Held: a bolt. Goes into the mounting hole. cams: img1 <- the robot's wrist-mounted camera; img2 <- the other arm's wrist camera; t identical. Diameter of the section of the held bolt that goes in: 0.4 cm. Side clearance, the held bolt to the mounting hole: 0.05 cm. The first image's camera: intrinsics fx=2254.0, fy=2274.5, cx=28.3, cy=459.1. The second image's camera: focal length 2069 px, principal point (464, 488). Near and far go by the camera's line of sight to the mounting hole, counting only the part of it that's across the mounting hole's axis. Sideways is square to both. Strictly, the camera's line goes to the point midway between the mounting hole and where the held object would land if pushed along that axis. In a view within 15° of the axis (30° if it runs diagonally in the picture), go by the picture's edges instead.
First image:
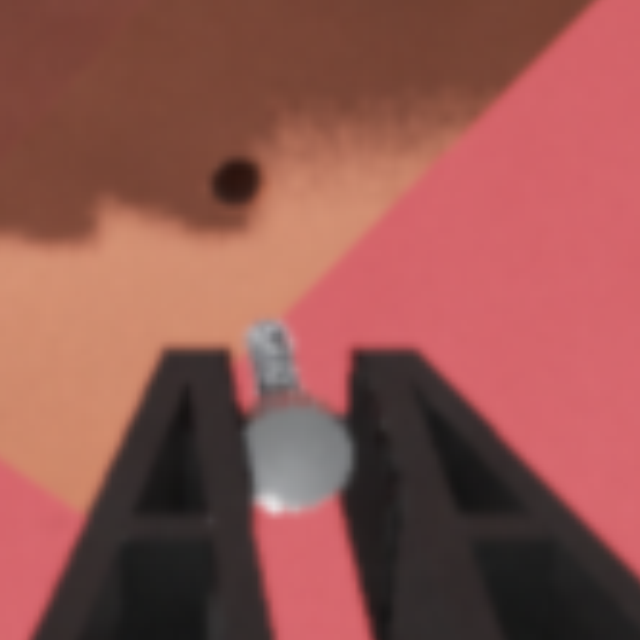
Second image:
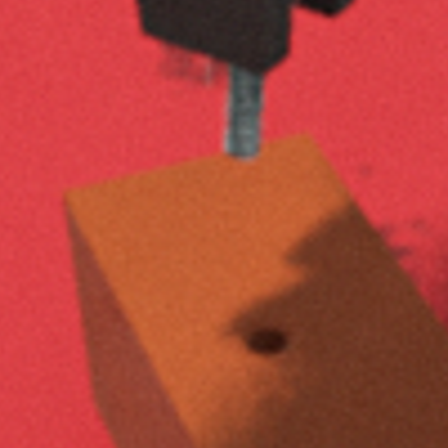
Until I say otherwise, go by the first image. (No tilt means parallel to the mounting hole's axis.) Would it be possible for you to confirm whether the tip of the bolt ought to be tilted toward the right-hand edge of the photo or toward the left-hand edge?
It ought to be tilted toward the left-hand edge.
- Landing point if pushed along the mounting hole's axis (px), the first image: (218, 210)
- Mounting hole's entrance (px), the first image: (237, 185)
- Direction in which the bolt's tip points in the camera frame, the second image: [-0.12, 0.76, 0.64]
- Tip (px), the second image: (242, 151)
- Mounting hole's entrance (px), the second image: (267, 338)
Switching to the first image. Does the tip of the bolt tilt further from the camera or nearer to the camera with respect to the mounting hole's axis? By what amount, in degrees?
Further, 6°
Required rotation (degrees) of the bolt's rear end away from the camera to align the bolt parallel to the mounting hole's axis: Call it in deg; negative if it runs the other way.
6
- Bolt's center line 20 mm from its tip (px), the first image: (291, 452)
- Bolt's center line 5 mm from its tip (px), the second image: (244, 109)
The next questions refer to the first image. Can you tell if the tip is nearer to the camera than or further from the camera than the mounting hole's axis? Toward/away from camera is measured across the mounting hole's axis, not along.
Further
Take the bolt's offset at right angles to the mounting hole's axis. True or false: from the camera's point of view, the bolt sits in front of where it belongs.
False
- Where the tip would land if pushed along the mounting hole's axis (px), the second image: (255, 324)
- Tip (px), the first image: (267, 338)
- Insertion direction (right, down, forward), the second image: [-0.01, 0.72, 0.69]
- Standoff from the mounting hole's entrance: 24 mm
